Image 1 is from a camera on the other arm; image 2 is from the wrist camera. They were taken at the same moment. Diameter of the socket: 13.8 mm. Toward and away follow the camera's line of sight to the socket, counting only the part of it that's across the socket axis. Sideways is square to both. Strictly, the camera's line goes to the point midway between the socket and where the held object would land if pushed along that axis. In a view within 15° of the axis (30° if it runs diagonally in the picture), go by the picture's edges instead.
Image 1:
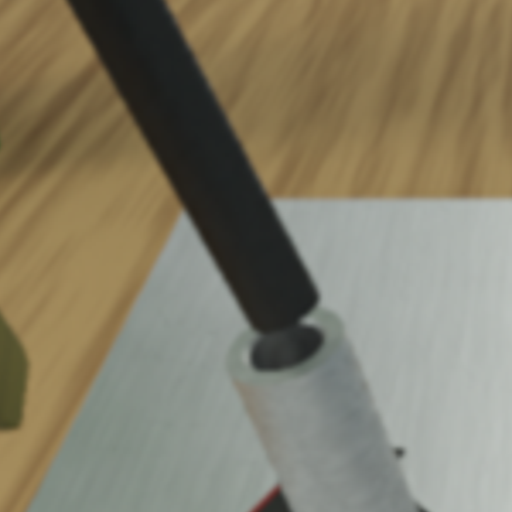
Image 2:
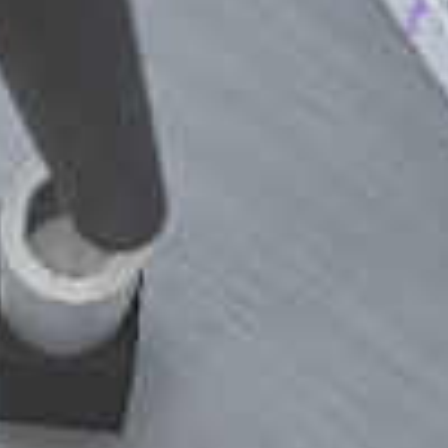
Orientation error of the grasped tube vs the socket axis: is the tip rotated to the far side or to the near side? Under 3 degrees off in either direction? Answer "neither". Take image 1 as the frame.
Near side
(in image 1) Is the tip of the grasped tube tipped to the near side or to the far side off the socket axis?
Near side
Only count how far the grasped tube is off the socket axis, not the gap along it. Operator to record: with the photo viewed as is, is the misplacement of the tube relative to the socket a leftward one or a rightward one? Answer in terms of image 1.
Rightward
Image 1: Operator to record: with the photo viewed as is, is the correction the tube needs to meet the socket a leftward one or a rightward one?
Leftward
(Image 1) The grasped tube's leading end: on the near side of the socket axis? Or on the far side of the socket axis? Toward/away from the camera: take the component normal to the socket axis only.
Near side
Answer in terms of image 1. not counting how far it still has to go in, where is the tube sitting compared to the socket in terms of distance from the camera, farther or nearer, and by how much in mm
nearer, 5.0 mm
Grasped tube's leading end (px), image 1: (285,309)
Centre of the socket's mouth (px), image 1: (284,344)
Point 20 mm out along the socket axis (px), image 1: (245,252)
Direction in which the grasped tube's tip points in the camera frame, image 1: [0.32, 0.76, 0.57]
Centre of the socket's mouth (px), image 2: (75,223)
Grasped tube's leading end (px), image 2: (119,204)
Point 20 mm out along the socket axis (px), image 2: (81,189)
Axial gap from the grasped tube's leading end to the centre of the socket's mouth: 9.8 mm
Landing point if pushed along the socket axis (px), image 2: (115,220)
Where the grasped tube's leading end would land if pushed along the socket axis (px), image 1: (304,354)
